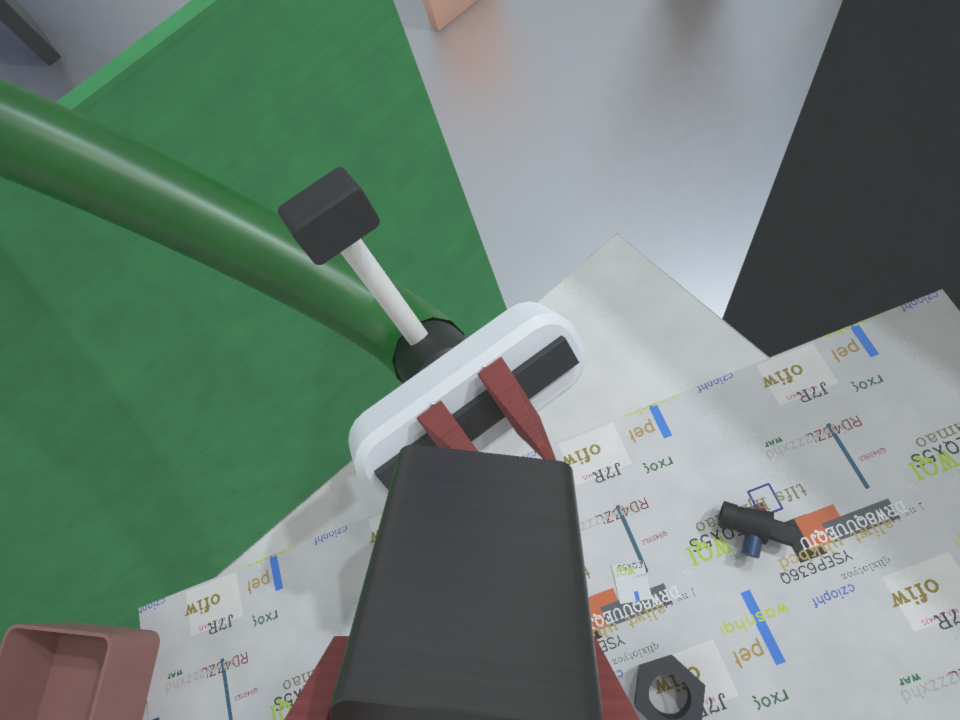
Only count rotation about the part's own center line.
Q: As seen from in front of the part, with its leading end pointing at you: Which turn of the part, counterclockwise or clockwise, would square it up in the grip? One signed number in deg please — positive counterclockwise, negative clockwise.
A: -5.7
